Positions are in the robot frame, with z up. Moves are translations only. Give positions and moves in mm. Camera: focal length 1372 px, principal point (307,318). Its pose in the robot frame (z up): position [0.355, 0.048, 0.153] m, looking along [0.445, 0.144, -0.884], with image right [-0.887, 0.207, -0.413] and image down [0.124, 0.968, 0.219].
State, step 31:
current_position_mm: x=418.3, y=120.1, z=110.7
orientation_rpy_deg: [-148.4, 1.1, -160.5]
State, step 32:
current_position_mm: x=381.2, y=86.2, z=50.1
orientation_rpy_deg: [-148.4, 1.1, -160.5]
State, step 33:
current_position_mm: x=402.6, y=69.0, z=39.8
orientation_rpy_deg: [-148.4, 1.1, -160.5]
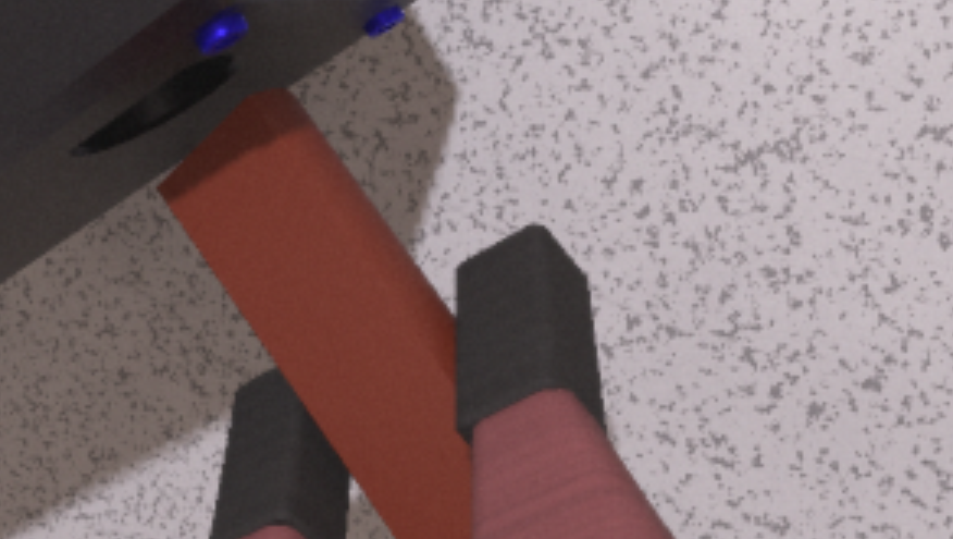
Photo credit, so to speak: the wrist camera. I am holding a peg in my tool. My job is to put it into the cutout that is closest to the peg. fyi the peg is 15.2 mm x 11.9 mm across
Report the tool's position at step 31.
x=418.3, y=120.1, z=110.7
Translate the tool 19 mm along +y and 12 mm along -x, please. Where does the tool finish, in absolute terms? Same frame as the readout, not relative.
x=390.6, y=88.0, z=39.8
